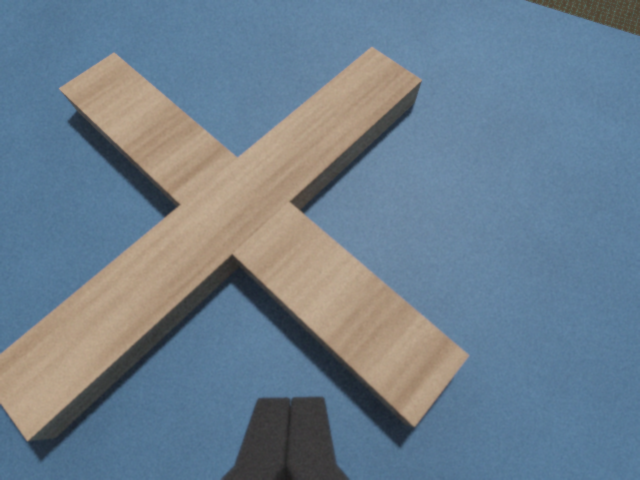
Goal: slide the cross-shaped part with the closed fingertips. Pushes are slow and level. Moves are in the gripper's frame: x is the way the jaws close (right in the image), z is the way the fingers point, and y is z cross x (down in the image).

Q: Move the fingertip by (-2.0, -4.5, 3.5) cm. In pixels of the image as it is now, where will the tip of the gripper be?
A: (229, 225)

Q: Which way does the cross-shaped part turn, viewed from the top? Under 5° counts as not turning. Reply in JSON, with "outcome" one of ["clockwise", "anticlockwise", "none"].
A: {"outcome": "none"}
